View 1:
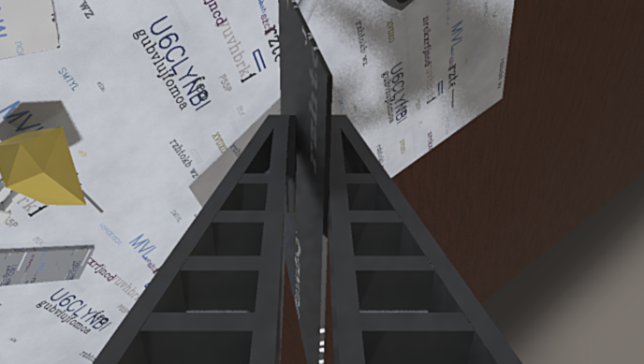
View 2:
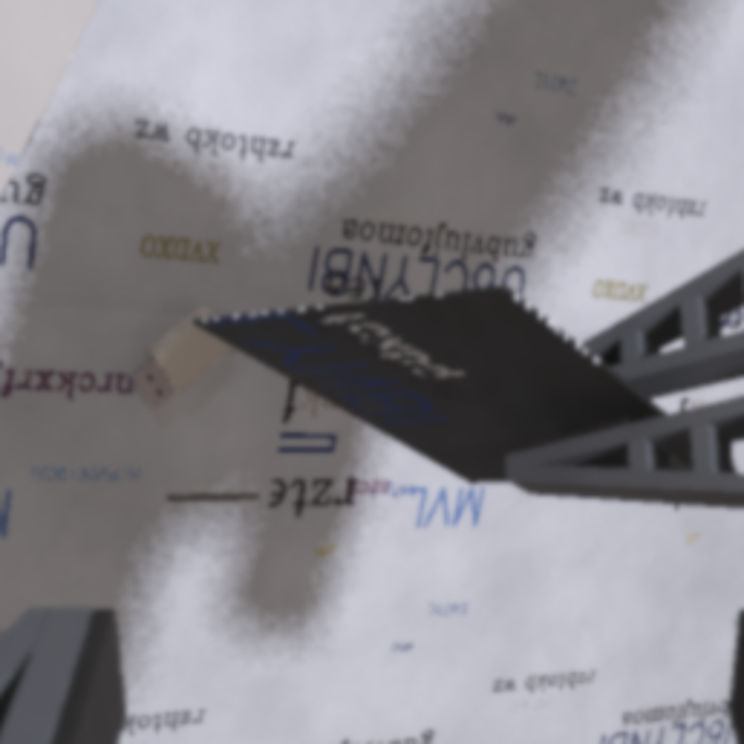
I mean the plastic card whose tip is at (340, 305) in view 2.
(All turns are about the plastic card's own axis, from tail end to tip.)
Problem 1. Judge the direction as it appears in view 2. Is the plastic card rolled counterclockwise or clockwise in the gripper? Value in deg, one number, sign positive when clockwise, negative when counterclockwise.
+10
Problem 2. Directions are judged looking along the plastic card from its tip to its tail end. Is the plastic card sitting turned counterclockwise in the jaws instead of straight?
no
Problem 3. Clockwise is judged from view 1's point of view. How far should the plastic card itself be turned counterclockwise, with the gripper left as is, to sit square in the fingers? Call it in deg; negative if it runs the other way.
-10
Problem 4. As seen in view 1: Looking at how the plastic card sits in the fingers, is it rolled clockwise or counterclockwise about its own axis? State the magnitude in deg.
10° counterclockwise
